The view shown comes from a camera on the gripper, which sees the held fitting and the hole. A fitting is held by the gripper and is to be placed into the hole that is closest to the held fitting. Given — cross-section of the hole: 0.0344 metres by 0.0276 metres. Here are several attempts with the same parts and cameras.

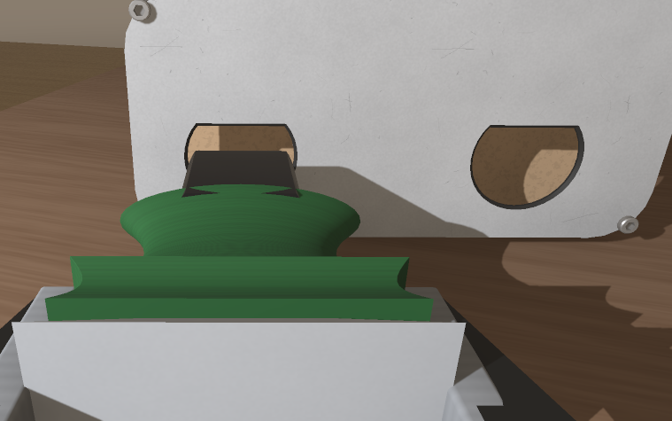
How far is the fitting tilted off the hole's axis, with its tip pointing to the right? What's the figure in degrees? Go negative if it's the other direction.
0
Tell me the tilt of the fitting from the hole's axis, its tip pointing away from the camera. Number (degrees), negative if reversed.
0
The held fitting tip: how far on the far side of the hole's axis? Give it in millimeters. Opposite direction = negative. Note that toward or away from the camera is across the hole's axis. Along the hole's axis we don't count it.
0.0
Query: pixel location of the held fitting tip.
(240, 178)
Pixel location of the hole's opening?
(240, 157)

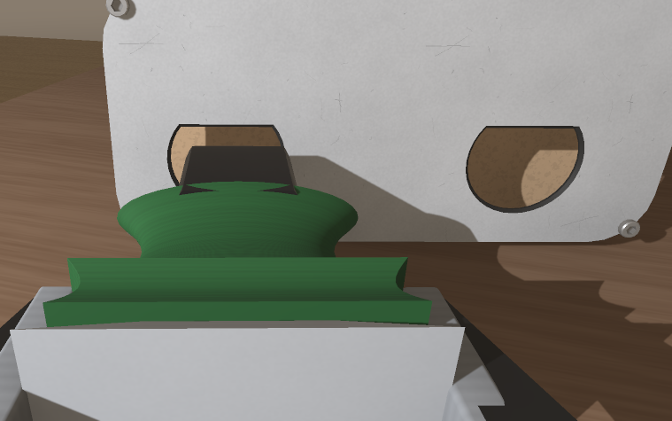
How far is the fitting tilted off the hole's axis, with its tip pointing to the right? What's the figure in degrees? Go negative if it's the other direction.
0
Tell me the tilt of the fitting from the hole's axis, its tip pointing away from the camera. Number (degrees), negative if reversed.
-1
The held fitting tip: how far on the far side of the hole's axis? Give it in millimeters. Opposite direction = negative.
0.1
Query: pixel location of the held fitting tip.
(237, 173)
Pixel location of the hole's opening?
(226, 160)

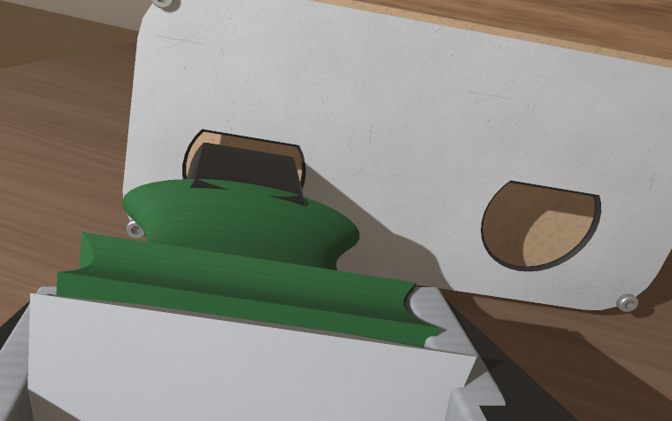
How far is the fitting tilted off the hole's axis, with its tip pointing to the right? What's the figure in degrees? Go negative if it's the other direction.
0
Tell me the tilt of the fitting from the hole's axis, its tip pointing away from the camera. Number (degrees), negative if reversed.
0
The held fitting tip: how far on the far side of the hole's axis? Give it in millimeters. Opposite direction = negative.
0.0
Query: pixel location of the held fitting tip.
(243, 176)
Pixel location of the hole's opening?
(244, 173)

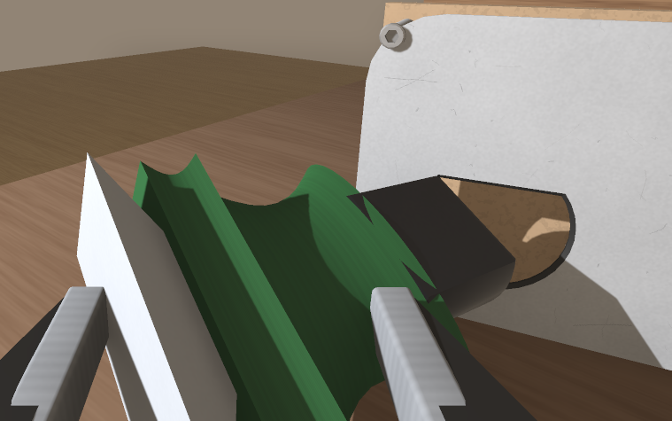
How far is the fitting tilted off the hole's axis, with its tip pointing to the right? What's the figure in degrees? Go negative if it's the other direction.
34
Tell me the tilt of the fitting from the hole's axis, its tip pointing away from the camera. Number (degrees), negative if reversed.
8
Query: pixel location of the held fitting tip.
(455, 238)
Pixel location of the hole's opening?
(490, 225)

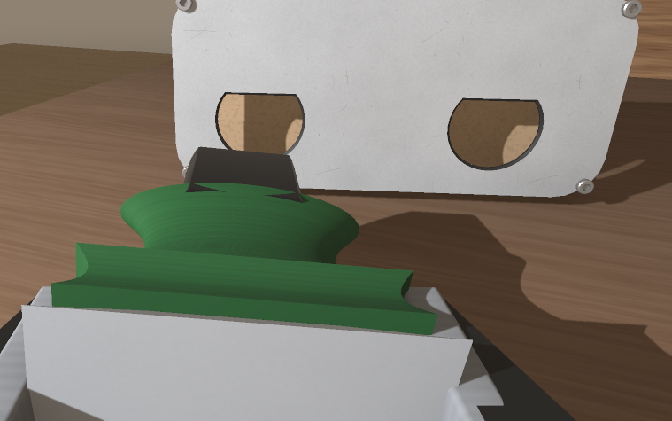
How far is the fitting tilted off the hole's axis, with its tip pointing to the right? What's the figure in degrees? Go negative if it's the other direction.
-4
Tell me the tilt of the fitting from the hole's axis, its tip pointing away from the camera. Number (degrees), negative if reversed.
0
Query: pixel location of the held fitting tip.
(241, 178)
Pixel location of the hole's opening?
(259, 121)

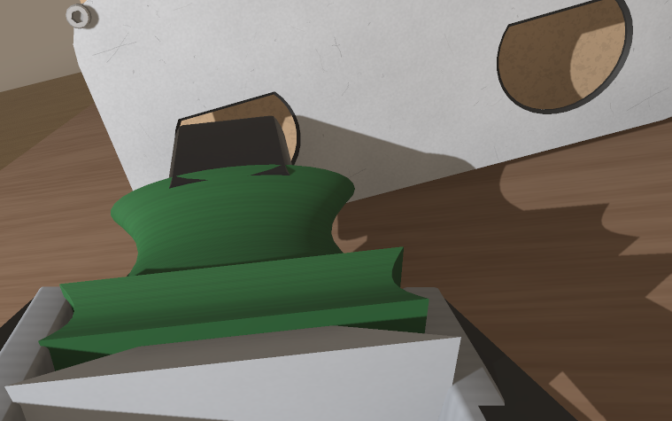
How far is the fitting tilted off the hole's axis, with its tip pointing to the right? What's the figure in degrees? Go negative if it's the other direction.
-2
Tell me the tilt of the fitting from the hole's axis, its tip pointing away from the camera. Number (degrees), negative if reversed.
-7
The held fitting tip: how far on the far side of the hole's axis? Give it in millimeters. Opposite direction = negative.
0.1
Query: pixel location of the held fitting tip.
(230, 147)
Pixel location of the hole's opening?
(237, 141)

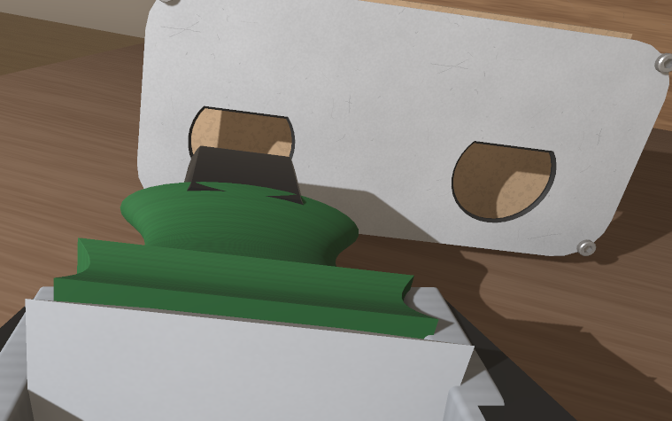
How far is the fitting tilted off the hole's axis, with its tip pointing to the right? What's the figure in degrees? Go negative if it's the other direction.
0
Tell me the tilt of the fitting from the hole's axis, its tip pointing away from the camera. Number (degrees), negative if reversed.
0
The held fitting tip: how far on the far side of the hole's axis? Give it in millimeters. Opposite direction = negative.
1.3
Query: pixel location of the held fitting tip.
(241, 178)
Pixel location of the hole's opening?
(241, 143)
